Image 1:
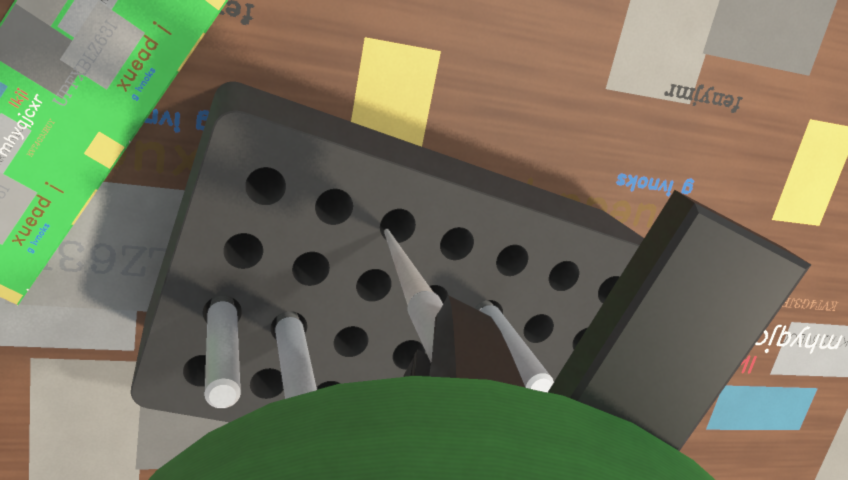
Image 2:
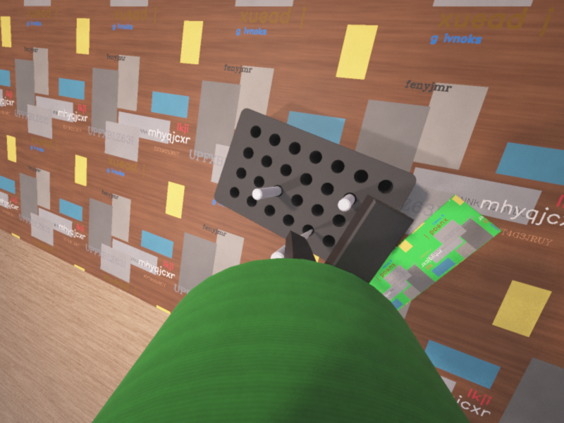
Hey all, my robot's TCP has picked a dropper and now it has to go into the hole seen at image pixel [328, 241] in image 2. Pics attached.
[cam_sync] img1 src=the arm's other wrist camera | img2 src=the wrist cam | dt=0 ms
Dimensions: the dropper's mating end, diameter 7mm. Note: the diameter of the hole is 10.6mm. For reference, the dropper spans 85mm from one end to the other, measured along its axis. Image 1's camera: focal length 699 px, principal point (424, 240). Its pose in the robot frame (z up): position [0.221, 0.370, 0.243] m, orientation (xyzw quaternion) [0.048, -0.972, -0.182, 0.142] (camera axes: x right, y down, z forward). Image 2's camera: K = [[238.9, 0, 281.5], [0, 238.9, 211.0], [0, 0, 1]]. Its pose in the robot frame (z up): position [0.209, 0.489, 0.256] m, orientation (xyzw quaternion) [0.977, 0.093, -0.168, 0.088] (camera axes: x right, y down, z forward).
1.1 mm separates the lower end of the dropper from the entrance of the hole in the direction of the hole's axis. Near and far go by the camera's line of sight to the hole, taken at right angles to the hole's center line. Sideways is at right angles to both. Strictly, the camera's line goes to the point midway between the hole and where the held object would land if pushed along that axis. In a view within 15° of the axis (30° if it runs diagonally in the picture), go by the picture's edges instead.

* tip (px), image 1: (386, 231)
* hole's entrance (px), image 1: (334, 206)
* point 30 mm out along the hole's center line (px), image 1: (352, 247)
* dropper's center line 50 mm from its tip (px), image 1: (430, 318)
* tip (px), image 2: (312, 230)
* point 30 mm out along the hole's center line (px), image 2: (322, 251)
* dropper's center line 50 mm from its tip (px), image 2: (295, 244)
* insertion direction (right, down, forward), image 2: [0.35, -0.14, 0.93]
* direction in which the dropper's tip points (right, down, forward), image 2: [0.33, -0.11, 0.94]
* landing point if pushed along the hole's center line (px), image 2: (312, 229)
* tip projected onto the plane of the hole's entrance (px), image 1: (385, 230)
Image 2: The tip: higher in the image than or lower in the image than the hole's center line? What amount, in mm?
higher, 8.5 mm
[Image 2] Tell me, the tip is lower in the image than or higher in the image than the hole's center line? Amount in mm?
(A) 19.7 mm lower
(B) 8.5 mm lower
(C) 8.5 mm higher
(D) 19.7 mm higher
C
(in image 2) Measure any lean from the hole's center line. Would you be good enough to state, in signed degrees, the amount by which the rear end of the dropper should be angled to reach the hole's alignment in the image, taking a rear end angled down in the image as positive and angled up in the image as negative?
+1.8°
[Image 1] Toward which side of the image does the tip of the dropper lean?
Right
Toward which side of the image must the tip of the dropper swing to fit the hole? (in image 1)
Left
